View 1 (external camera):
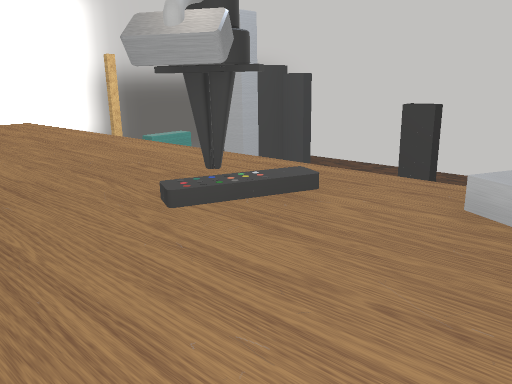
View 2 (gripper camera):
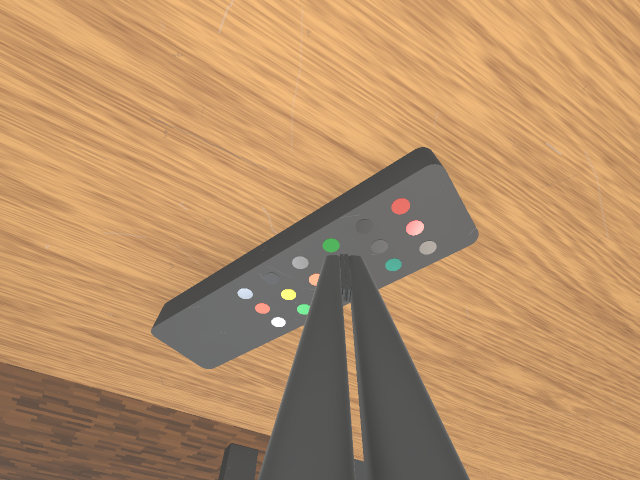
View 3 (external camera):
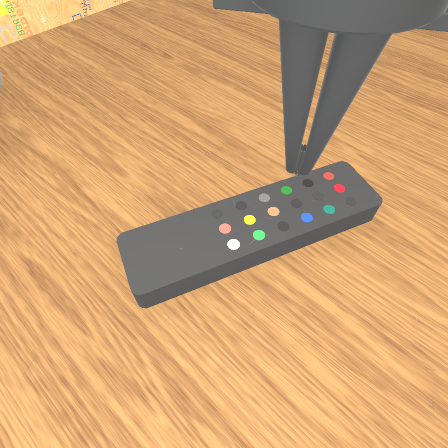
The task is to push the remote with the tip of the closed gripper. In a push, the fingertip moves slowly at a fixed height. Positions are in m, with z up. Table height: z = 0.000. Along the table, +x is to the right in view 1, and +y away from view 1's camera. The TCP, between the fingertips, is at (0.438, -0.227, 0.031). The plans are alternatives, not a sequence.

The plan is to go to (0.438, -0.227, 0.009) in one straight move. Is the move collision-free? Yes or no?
No

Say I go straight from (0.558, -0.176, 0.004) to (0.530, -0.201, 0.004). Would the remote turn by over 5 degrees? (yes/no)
yes

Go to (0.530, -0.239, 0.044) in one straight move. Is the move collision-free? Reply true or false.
true

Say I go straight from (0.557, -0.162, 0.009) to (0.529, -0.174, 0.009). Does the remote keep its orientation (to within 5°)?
Yes

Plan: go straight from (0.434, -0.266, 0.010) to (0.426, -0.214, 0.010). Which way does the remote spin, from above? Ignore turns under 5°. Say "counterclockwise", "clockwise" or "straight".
clockwise

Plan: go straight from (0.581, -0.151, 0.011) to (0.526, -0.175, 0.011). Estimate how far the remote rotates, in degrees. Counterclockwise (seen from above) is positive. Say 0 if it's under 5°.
0

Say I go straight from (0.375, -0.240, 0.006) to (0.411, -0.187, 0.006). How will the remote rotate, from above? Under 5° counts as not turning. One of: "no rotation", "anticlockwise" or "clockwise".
clockwise

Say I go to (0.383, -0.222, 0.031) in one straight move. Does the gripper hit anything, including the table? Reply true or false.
false

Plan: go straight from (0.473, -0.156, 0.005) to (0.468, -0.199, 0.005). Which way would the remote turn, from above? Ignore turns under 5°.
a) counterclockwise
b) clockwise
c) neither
b

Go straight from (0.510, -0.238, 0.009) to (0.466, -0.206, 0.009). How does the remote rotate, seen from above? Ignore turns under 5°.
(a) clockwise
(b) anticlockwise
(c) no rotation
c

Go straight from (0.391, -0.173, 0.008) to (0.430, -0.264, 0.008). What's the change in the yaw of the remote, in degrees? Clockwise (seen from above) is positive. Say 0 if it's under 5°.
-40

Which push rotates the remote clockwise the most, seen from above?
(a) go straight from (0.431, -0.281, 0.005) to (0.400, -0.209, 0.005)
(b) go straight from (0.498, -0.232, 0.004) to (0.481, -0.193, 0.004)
(a)

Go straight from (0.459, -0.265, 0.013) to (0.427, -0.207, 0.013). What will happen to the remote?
It slides, and turns clockwise by about 25° (seen from above).
